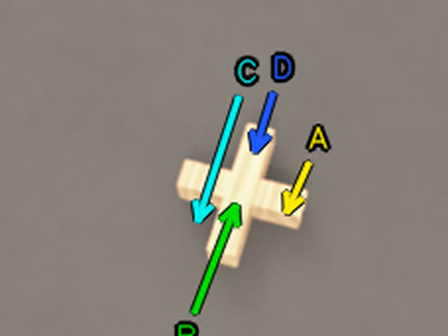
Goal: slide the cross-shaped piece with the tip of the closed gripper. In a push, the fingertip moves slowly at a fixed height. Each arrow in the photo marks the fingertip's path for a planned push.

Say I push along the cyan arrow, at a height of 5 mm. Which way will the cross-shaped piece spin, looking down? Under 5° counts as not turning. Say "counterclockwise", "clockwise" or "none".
counterclockwise
